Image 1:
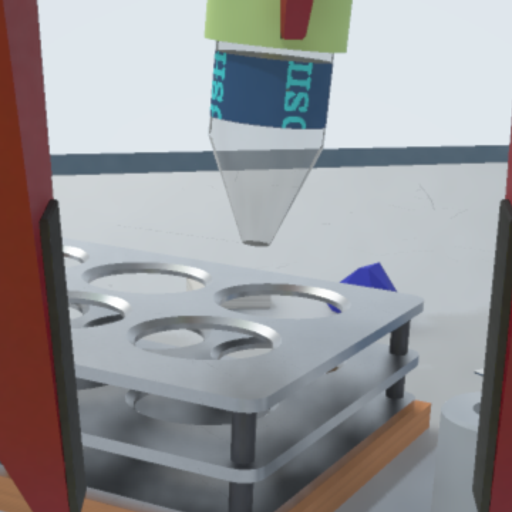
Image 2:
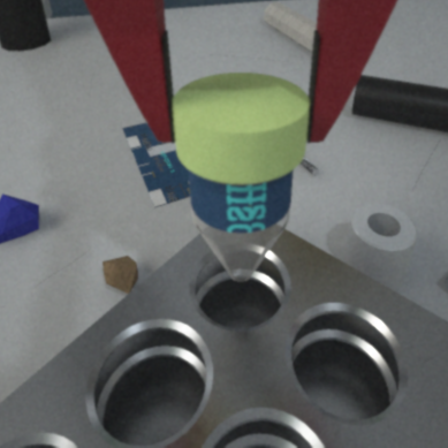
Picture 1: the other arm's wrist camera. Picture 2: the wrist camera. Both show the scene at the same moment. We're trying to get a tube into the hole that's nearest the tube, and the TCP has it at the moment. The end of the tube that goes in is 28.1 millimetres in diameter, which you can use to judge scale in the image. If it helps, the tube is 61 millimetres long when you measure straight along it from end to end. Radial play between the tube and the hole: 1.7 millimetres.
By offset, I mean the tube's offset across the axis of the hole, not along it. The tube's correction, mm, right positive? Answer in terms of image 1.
7 mm

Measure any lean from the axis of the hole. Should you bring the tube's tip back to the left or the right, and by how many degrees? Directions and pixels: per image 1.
The right, 3°

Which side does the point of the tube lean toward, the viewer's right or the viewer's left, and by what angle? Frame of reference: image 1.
The viewer's left, 3°

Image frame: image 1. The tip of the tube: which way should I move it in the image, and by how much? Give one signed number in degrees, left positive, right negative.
-3°

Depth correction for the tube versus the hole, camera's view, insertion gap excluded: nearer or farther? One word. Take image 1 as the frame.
farther
